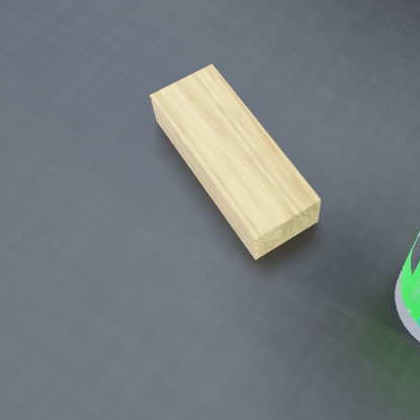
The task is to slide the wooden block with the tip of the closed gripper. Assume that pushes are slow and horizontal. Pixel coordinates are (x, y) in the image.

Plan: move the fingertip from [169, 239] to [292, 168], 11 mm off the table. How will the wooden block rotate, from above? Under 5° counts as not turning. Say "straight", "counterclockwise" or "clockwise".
counterclockwise
